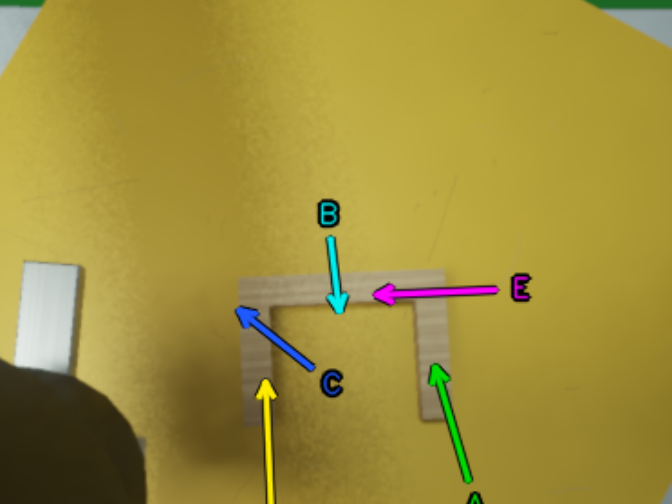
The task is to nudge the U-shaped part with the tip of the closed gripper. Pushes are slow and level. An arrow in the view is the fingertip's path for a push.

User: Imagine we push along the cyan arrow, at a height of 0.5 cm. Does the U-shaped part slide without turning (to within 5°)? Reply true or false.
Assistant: true
